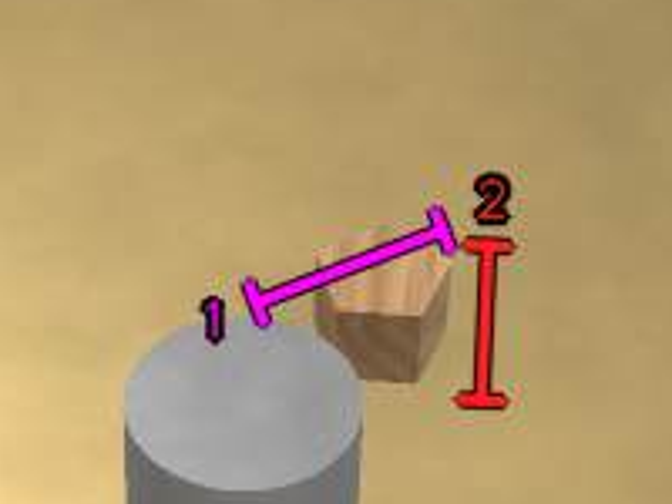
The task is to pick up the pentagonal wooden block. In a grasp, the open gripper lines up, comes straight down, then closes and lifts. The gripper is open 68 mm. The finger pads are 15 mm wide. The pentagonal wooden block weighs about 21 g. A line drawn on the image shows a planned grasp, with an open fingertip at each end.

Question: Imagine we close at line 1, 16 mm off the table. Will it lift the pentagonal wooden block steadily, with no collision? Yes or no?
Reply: Yes
